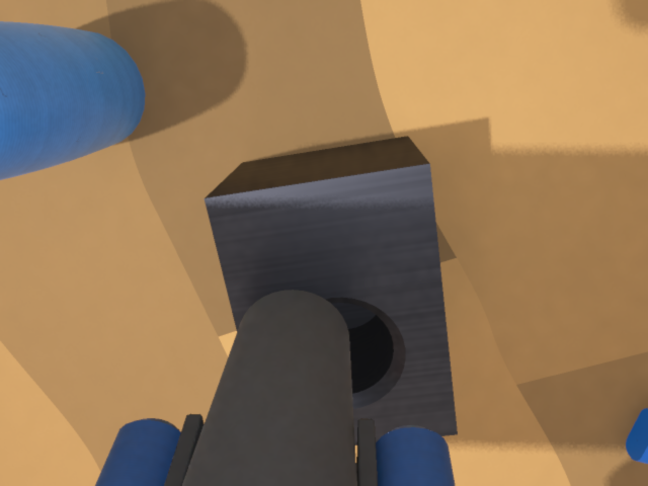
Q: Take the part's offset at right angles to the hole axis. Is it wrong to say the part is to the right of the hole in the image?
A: Yes

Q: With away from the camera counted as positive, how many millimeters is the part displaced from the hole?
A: -4.5 mm

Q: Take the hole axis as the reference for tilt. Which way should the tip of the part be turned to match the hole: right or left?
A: Right

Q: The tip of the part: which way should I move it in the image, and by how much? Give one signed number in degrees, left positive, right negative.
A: -2°

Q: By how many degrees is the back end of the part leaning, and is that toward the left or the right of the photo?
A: 2°, toward the right.
